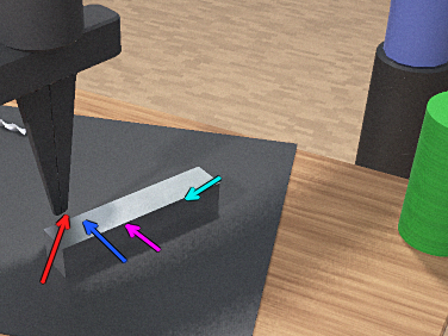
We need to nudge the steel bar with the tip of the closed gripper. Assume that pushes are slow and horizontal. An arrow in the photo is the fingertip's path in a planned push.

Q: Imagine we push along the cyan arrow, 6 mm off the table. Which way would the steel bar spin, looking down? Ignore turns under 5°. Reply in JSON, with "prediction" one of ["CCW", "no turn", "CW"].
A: {"prediction": "no turn"}
